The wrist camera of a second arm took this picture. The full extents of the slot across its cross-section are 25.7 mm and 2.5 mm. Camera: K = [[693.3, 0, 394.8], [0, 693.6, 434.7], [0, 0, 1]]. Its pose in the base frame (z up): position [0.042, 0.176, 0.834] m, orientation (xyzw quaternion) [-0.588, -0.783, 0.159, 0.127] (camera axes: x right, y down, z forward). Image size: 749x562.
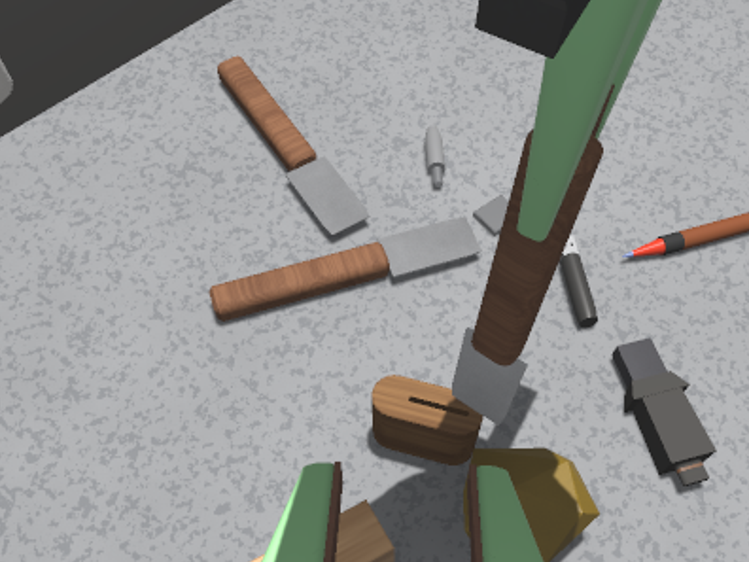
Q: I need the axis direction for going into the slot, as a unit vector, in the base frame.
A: [0.00, 0.00, -1.00]
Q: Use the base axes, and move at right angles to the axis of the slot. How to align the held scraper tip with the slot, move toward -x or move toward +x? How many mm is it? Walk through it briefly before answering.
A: Move to the right ≈ -15.0 mm, along [-0.05, 1.00, 0.00]
Move away from the viewer ≈ 0.5 mm, along [-1.00, -0.05, 0.00]
x: -15.0 × -0.05 + 0.5 × -1.0 = 0.2 mm
=> +x, 0.2 mm
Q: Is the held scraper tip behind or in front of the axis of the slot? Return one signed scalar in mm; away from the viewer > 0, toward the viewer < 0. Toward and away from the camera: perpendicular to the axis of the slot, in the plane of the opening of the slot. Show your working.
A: Tip at (475, 409), slot at (438, 406)
Gap along the axis ≈ 5.1 mm
Pushed straight in, it lands at (473, 414)
Its miss has a component of 1.1 px toward the viewer
Scale that way ≈ 2.16 px/mm
Offset = 1.1 / 2.16 = 0.5 mm
=> -0.5
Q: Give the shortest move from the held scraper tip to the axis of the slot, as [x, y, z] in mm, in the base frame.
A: [0.3, -15.0, 0.0]
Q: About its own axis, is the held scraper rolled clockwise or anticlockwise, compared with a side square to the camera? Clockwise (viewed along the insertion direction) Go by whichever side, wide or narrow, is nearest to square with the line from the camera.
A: clockwise
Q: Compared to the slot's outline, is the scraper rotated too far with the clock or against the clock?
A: with
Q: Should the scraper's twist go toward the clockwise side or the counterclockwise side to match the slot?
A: counterclockwise
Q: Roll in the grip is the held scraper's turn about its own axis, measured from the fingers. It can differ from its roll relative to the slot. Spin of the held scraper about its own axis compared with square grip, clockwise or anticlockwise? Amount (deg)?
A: clockwise, 8°
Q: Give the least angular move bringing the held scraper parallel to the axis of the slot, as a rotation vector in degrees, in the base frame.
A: [2, 1, 0]
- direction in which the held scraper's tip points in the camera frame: [-0.04, 0.41, 0.91]
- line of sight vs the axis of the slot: 26°
